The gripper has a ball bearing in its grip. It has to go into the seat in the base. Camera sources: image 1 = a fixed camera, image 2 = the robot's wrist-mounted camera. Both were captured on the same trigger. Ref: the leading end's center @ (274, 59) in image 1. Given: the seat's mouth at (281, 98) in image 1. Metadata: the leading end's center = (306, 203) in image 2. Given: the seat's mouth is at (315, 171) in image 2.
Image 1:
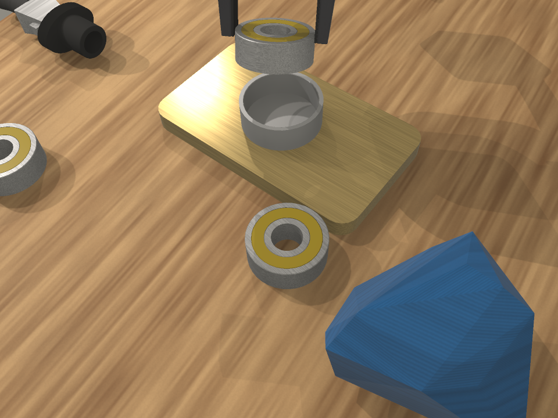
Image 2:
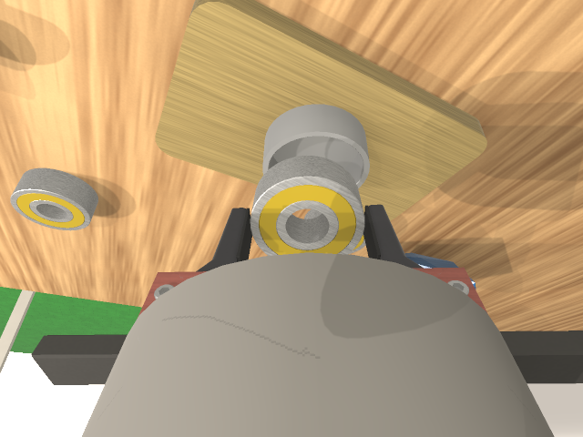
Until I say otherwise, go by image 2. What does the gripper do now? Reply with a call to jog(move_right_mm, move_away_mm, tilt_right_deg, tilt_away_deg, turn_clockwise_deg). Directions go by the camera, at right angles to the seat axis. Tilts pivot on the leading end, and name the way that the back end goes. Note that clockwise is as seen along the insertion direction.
jog(3.7, 6.3, -1, 20, 0)
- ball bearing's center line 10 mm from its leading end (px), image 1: (275, 39)
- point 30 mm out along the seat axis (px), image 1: (279, 53)
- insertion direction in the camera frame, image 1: [0.03, 0.56, 0.83]
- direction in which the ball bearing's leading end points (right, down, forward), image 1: [-0.03, 0.81, 0.59]
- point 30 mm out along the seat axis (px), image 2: (317, 233)
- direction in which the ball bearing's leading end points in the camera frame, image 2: [0.02, -0.59, 0.81]
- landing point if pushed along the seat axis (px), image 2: (306, 161)
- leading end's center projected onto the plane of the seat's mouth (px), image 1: (275, 90)
